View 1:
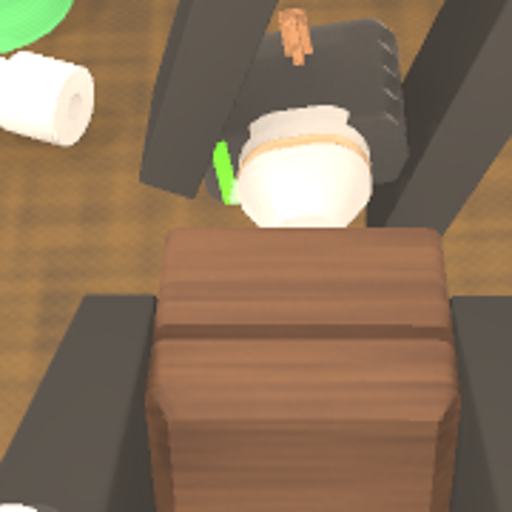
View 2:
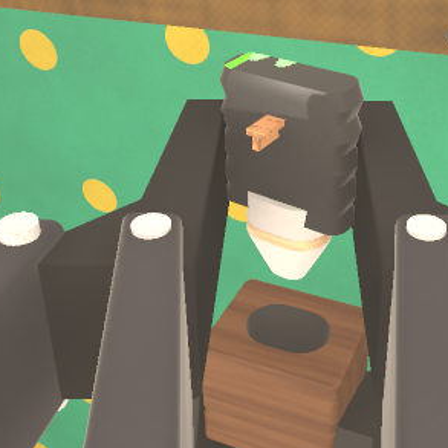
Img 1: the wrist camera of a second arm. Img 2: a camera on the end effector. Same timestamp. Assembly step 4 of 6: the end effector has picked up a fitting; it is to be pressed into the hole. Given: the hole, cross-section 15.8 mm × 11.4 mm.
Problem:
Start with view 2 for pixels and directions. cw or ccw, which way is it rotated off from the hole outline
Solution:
cw
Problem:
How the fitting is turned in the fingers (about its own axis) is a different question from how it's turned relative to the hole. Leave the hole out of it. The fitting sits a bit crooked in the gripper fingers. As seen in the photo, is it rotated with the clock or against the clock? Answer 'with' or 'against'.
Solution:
with
